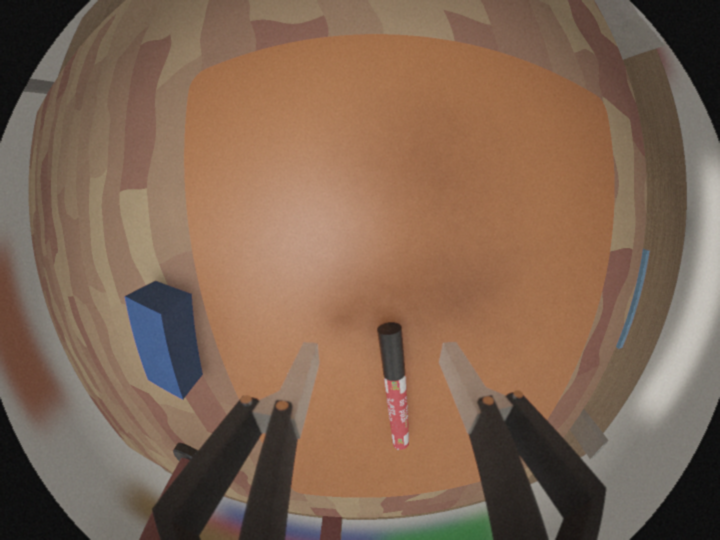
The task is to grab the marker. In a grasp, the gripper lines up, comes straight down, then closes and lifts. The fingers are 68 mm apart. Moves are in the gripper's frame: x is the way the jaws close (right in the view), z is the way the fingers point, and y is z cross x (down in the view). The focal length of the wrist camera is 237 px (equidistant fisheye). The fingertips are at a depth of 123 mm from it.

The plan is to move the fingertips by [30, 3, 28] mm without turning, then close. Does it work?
Yes

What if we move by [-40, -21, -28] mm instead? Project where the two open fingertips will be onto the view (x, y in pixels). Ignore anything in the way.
[220, 343] and [371, 355]

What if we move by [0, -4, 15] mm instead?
[322, 332] and [435, 332]
